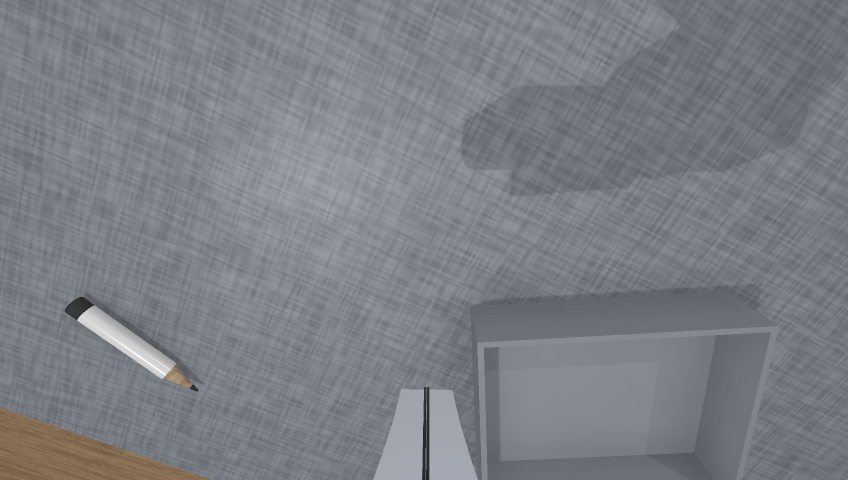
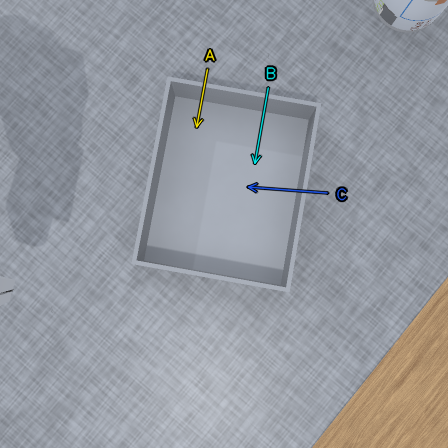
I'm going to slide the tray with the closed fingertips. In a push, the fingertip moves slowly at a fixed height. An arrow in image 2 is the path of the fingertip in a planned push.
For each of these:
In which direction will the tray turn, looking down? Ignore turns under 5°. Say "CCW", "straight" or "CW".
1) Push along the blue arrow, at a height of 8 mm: straight
